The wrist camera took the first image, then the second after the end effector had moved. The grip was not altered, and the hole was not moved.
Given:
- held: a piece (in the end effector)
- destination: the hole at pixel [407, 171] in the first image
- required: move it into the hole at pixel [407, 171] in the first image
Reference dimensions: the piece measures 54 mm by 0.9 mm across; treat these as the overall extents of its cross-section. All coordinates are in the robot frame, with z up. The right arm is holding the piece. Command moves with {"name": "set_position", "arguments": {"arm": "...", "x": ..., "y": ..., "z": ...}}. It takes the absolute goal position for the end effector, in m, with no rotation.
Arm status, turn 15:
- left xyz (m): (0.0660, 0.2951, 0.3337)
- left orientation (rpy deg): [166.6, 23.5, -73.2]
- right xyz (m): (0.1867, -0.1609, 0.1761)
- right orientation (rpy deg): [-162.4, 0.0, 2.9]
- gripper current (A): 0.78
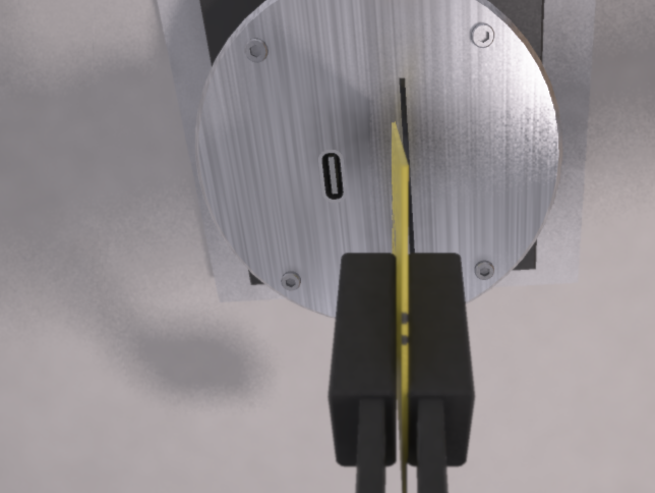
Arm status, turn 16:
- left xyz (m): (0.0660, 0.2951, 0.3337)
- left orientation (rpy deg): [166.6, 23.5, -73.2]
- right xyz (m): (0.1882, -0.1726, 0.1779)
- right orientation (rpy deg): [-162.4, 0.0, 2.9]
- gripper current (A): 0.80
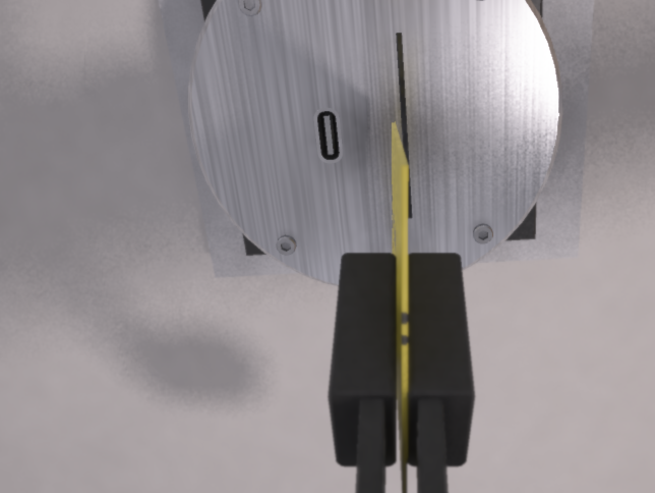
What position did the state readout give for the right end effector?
(0.1882, -0.1726, 0.1779)

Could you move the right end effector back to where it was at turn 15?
{"name": "set_position", "arguments": {"arm": "right", "x": 0.1867, "y": -0.1609, "z": 0.1761}}
